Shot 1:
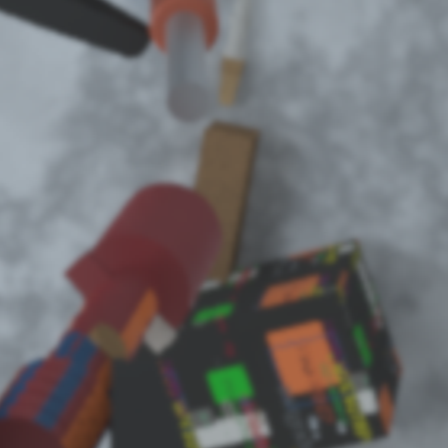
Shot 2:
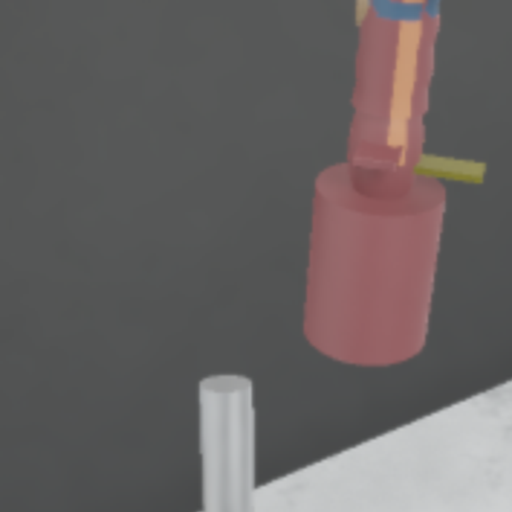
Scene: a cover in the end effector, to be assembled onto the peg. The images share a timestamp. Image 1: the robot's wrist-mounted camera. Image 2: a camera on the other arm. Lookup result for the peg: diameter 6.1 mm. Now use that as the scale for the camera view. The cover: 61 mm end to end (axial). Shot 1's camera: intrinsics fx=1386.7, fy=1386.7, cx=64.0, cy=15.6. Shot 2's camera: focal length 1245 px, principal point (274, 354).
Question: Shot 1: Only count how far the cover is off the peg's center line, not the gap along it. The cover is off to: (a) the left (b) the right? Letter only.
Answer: a
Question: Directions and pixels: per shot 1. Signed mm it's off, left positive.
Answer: 3.0 mm
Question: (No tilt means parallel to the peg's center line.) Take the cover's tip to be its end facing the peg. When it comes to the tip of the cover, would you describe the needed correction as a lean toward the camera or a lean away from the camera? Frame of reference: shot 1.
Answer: Toward
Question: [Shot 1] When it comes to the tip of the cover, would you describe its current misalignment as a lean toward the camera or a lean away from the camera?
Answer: Away
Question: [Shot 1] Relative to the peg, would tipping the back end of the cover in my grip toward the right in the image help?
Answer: Yes
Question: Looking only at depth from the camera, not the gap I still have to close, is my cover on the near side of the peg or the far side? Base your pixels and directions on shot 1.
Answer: It's on the far side.
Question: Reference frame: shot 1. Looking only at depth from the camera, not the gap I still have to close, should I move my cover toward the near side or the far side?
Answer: Toward the near side.
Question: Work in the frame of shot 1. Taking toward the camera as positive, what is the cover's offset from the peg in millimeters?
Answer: -17.7 mm
